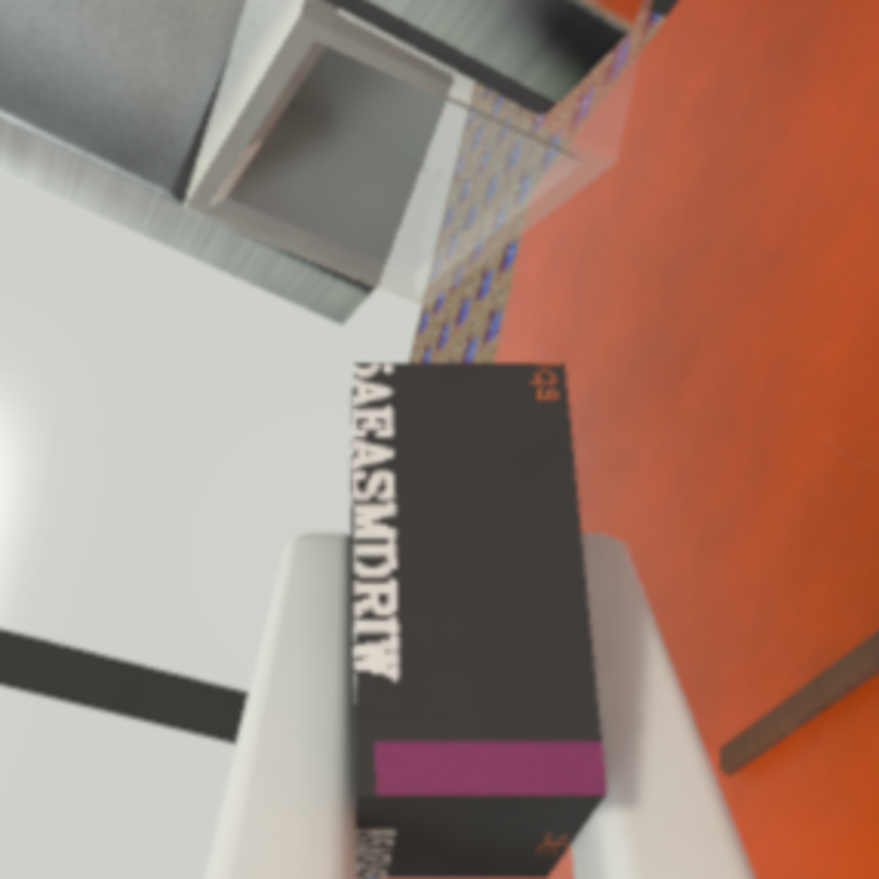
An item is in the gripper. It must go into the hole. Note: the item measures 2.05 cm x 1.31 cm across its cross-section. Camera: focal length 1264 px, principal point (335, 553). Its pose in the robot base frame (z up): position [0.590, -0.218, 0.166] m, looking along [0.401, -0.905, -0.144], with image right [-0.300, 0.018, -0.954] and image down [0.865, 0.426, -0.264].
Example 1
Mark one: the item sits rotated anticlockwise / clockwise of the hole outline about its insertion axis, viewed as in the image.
anticlockwise

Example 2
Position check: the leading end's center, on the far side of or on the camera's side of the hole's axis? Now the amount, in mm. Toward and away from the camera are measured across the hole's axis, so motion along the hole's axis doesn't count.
Far side, 4 mm

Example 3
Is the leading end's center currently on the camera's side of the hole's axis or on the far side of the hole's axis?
Far side

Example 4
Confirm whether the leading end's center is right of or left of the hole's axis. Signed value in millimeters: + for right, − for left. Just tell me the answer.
9

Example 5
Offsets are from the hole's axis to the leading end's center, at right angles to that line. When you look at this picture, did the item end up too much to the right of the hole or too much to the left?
right

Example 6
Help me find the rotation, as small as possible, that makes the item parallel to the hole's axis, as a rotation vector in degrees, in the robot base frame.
[7, -9, -16]

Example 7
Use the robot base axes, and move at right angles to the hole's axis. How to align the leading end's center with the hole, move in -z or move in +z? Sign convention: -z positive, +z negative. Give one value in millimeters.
-10

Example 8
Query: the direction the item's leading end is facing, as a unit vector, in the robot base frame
[-0.60, -0.78, 0.17]

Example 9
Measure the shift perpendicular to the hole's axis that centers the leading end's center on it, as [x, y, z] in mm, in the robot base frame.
[-1.9, 2.3, 9.8]

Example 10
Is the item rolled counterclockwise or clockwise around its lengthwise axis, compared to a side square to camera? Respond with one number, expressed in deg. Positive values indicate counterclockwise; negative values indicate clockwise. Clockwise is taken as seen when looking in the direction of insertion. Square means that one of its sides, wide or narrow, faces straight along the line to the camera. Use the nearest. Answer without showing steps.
-5.8

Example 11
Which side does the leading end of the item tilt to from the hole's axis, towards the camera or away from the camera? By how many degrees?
Away, 14.3°

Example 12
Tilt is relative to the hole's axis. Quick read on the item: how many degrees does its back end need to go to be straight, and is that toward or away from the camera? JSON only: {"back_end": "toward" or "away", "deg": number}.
{"back_end": "away", "deg": 14.3}
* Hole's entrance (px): (374, 188)
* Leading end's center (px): (446, 449)
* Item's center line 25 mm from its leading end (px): (462, 806)

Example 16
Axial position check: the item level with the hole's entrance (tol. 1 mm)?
No
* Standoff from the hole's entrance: 15 mm
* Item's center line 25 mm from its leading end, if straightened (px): (359, 808)
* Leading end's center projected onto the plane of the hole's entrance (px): (493, 250)
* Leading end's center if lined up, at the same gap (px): (319, 394)
